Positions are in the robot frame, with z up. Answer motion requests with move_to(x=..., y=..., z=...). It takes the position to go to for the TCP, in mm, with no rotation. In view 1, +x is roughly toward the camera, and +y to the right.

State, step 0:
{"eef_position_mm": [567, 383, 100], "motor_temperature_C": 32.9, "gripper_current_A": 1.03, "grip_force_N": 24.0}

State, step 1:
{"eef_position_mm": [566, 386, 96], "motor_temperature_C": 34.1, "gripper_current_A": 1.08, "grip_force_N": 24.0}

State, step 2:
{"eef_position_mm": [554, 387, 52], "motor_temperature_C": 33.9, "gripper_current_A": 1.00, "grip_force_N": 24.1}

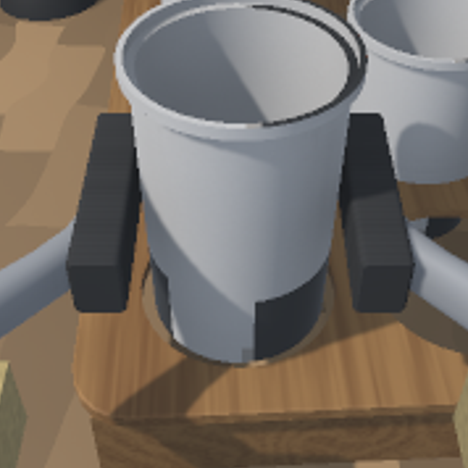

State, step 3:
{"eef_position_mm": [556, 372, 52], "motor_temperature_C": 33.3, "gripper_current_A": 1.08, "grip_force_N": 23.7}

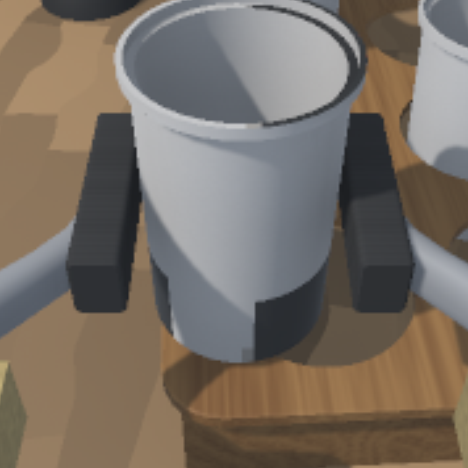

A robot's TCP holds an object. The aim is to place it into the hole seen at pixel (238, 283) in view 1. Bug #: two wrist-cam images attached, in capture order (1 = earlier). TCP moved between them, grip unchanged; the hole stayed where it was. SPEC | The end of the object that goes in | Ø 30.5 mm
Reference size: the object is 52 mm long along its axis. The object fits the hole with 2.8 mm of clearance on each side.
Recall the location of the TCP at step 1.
[566, 386, 96]

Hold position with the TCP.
move_to(x=556, y=372, z=52)
